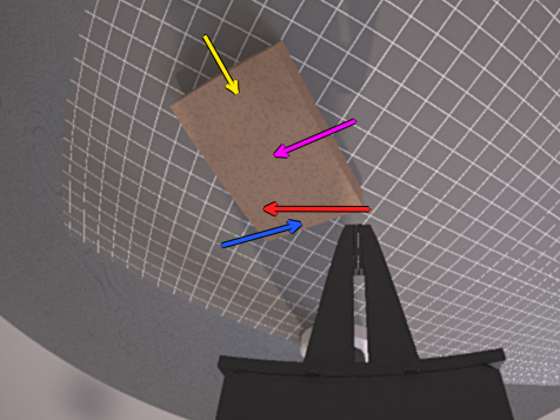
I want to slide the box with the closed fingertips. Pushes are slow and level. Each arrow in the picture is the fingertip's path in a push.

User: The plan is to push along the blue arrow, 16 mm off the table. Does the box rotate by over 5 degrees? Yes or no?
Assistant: Yes
